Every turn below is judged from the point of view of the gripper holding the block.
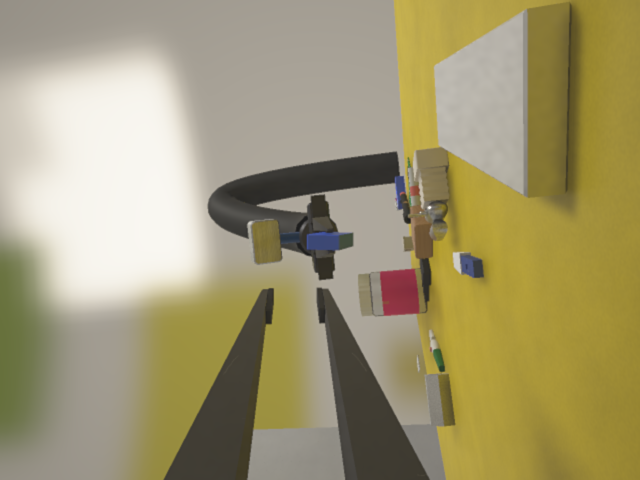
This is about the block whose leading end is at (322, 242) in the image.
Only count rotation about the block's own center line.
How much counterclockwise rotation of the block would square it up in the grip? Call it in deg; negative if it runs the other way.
-6
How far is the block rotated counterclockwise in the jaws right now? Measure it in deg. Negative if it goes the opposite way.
6
